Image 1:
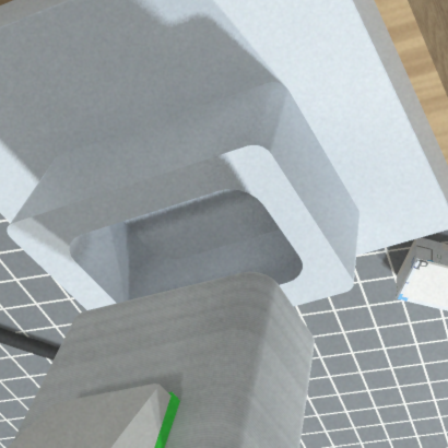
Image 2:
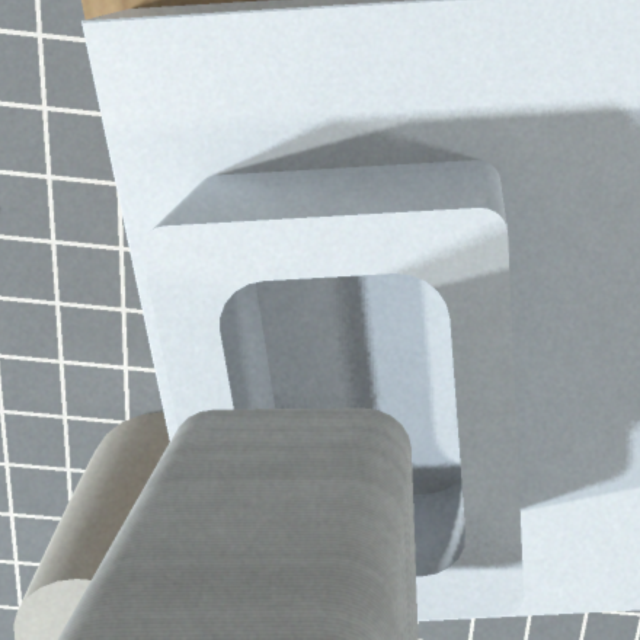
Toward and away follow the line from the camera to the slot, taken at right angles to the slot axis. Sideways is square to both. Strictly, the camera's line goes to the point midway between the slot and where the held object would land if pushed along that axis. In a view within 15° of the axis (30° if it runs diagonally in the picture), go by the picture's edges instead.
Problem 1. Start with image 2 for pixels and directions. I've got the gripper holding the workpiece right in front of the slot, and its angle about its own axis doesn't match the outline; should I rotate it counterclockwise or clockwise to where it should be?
Rotate it 2.9° counterclockwise.

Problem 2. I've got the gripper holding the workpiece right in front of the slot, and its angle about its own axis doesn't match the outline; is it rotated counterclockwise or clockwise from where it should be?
It's rotated 2.9° clockwise from where it should be.

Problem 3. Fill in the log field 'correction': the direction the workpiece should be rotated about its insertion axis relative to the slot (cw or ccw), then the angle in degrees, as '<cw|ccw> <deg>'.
ccw 2.9

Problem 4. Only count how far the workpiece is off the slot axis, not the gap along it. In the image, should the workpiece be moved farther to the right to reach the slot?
Yes

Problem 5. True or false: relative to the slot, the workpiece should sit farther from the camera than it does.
False

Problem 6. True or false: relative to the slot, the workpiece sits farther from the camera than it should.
True

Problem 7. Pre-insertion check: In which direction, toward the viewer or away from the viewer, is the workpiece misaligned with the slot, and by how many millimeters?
Away from the viewer, 5.4 mm
